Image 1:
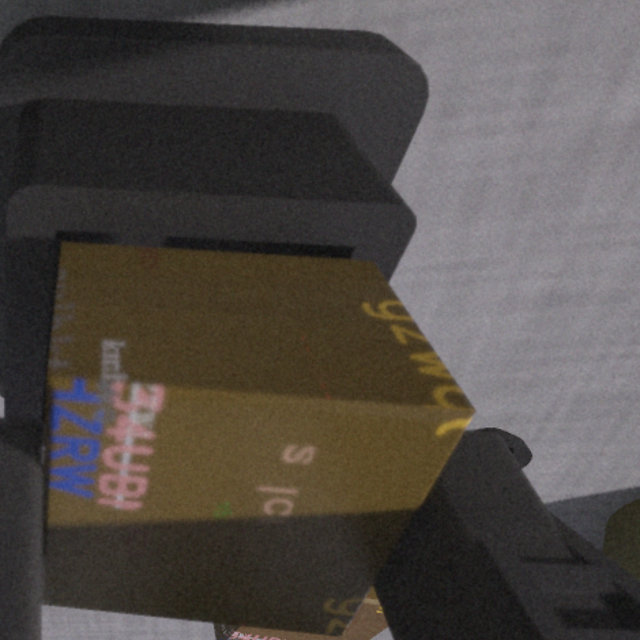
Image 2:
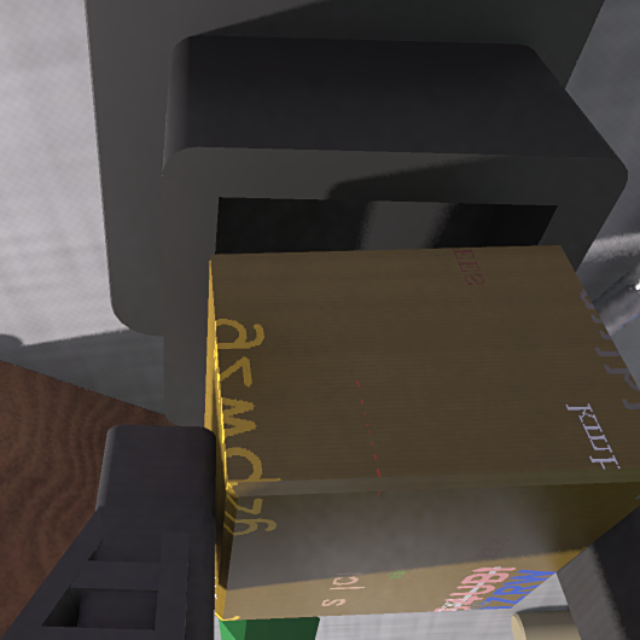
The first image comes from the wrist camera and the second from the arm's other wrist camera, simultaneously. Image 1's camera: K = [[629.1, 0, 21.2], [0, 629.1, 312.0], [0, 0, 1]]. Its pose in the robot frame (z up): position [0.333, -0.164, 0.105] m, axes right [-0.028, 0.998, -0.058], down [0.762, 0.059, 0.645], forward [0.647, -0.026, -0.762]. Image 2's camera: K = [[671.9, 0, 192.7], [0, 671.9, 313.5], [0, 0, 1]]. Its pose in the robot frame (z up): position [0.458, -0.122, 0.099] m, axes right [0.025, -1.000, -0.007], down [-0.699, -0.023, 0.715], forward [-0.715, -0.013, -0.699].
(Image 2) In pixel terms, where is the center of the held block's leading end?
(352, 348)
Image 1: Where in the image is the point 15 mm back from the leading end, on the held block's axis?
(202, 444)
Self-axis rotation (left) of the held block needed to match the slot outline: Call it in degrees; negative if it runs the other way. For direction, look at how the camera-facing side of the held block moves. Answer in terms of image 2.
-1
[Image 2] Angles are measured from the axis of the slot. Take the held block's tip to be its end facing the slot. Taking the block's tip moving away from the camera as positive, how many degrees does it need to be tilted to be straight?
6°
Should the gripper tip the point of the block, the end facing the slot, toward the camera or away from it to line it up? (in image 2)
Away from it
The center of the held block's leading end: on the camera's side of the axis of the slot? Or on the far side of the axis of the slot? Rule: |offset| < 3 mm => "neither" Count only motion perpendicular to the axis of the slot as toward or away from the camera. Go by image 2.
neither
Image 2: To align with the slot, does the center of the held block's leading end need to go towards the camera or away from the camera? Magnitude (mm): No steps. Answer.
0.5 mm towards
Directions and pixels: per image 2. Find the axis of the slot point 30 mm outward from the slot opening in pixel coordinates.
(404, 537)
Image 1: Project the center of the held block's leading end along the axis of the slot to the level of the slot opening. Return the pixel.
(184, 342)
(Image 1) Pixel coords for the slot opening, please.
(176, 346)
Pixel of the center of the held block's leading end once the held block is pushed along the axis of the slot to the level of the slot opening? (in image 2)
(346, 323)
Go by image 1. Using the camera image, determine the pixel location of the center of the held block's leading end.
(188, 364)
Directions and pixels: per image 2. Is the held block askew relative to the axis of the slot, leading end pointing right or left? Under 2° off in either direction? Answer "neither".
neither
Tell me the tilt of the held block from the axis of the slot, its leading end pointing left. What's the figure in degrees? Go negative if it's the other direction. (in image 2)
1
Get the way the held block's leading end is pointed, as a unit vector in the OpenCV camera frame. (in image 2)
[-0.04, -0.77, 0.63]
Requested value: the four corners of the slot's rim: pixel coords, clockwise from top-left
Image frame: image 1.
(55, 229), (355, 246), (270, 436), (41, 422)
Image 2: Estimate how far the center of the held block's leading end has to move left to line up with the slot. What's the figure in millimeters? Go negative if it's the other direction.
-1.2
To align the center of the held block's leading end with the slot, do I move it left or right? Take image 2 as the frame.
right
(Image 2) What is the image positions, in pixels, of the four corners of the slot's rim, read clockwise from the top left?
(218, 197), (558, 205), (454, 408), (205, 403)
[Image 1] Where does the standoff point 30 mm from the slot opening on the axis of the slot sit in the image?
(212, 535)
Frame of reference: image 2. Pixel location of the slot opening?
(355, 319)
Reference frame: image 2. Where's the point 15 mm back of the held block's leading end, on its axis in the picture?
(377, 455)
